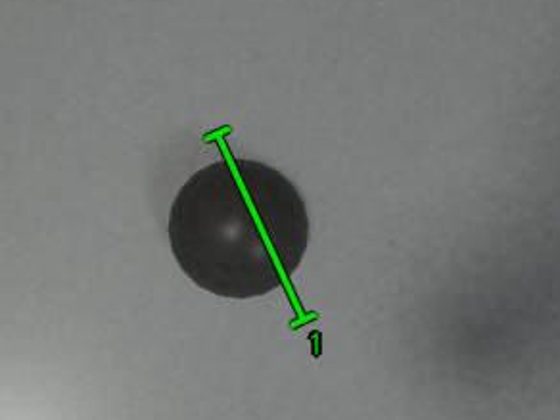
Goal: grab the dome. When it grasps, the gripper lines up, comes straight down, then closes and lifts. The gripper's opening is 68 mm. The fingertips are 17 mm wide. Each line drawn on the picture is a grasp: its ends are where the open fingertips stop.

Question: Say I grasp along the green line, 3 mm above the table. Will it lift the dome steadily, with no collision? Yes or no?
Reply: Yes
